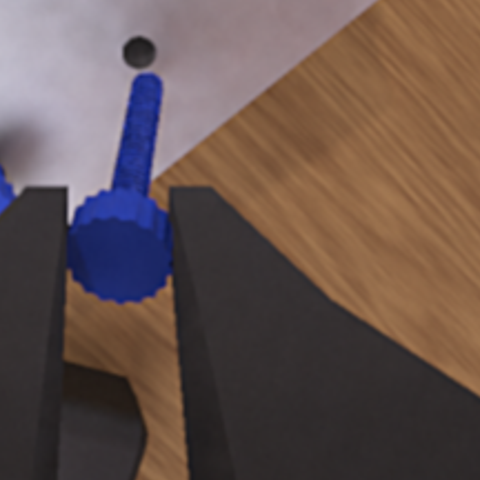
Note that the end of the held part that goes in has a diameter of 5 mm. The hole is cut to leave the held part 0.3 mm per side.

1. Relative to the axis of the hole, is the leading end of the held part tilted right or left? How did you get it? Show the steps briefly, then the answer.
Leading end at (147, 85)
30 mm back along its center line: (122, 231)
If it were straight, that would be at (163, 184)
The difference has a component of 47.6 px left
At about 8.9 px/mm, that's 47.6 / 8.9 = 5.3 mm
Its tail end leans asin(5.3 / 30) = 10° that way, so its leading end points right
Answer: right
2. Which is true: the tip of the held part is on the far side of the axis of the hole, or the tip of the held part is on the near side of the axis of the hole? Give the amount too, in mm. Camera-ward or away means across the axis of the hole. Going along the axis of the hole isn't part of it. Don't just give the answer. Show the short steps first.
Leading end at (147, 85), hole at (139, 52)
Gap along the axis ≈ 5.2 mm
Pushed straight in, it lands at (146, 72)
Its miss has a component of 20.5 px to the far side
Scale that way ≈ 6.16 px/mm
Offset = 20.5 / 6.16 = 3.3 mm
Answer: far side, 3.3 mm
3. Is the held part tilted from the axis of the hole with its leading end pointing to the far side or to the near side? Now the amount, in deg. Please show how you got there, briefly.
Leading end at (147, 85)
30 mm back along its center line: (122, 231)
If it were straight, that would be at (163, 184)
The difference has a component of 45.6 px to the far side
At about 8.41 px/mm, that's 45.6 / 8.41 = 5.4 mm
Its tail end leans asin(5.4 / 30) = 10° that way, so its leading end points to the near side
Answer: near side, 10°
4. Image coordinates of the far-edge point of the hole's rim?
(141, 69)
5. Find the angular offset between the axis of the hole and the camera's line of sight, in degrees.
19°
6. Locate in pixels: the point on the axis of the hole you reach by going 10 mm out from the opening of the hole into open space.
(142, 75)
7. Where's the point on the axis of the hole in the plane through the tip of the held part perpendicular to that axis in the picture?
(140, 64)
